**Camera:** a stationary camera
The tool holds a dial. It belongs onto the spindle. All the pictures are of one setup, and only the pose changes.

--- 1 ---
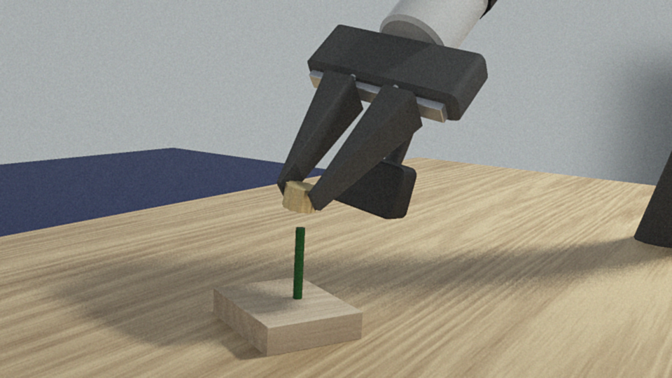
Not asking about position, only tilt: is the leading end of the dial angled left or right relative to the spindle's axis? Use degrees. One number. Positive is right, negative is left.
-8
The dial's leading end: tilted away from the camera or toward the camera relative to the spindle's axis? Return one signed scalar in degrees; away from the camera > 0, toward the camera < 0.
4
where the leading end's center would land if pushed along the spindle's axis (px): [298, 228]
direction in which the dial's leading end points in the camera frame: [-0.19, 0.95, 0.23]

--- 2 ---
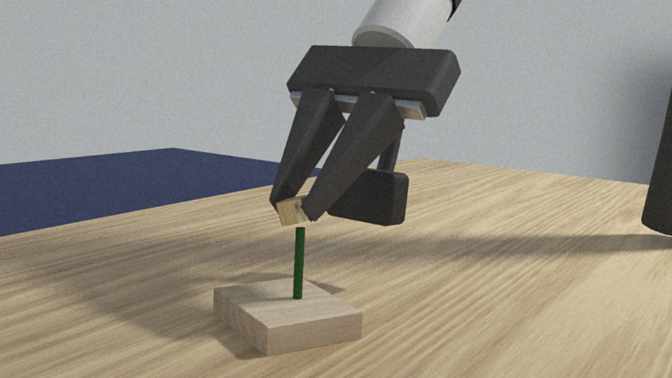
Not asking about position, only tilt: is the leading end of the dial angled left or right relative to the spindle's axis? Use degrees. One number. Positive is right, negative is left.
17
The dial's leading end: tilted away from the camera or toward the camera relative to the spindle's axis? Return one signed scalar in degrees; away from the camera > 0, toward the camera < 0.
-4
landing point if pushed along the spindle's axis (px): [297, 226]
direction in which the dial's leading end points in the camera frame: [0.25, 0.96, 0.11]

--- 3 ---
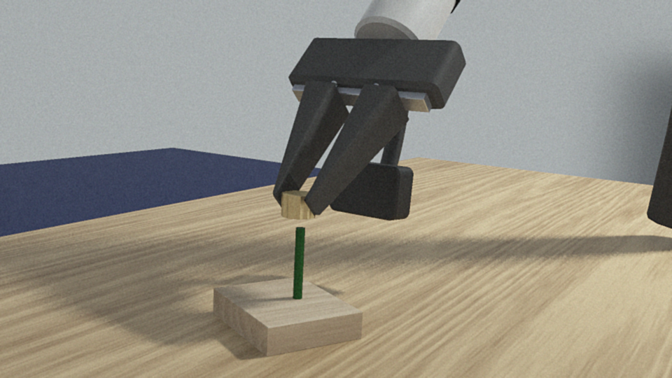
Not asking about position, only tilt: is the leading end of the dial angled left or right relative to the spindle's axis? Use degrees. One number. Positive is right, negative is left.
1
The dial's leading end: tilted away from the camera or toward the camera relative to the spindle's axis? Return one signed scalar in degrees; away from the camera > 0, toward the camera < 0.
0
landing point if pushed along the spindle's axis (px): [297, 228]
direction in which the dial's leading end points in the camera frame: [-0.04, 0.99, 0.17]

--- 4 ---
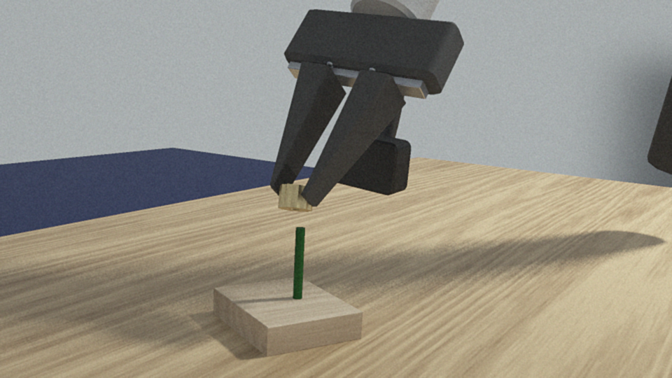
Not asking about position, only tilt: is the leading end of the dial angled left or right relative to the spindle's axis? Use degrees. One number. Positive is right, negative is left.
-3
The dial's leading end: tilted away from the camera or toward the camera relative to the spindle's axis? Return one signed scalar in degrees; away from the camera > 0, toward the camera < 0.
-18
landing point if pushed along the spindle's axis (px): [294, 226]
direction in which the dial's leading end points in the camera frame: [-0.09, 0.99, -0.15]
